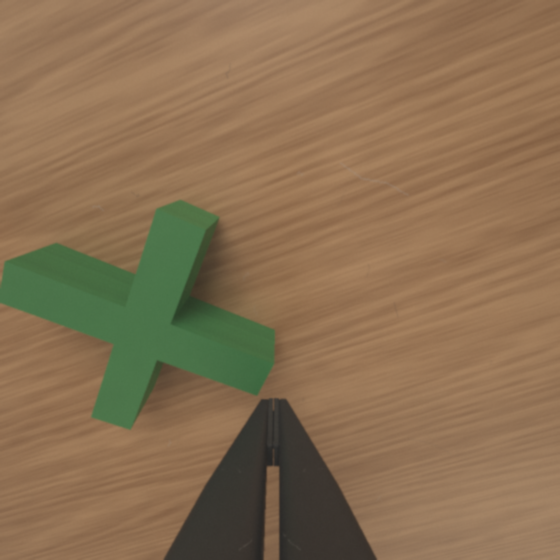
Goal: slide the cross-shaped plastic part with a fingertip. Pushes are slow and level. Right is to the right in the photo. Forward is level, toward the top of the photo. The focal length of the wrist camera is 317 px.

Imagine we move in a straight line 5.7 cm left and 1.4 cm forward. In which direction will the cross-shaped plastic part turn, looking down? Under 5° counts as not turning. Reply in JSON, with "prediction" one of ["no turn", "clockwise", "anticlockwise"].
{"prediction": "clockwise"}
